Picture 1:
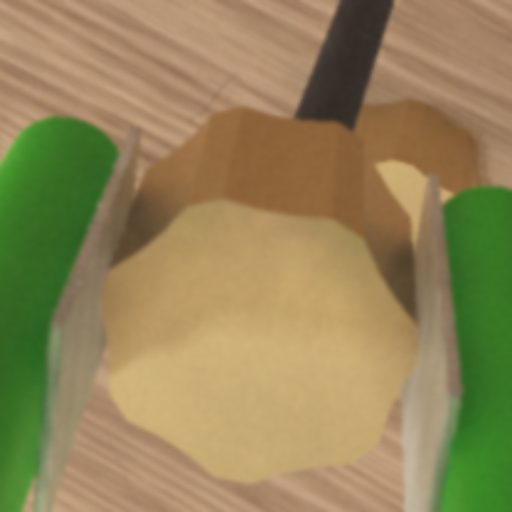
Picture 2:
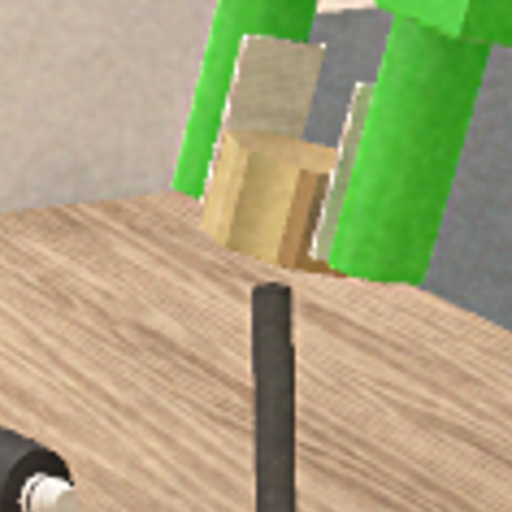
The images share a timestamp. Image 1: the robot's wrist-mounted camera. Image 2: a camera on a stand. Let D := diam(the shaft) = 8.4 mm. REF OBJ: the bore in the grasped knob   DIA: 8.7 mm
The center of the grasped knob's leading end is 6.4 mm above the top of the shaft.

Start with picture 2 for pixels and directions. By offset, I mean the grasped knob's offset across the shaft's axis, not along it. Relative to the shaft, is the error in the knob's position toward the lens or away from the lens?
Away from the lens
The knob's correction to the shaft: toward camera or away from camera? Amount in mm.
Toward camera, 3.1 mm.
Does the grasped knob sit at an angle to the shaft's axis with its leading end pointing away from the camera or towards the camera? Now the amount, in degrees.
towards, 1°
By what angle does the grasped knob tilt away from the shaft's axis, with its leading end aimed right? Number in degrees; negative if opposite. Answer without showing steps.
-16
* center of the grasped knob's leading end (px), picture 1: (271, 232)
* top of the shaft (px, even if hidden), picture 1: (290, 217)
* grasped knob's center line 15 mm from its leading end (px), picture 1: (258, 317)
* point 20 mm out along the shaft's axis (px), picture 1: (243, 351)
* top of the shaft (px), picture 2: (271, 286)
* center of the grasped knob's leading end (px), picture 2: (281, 250)
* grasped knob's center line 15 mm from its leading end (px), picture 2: (301, 176)
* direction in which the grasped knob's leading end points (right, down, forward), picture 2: [-0.24, 0.87, 0.42]
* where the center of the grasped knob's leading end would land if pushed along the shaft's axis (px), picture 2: (281, 283)
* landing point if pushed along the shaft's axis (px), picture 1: (285, 194)
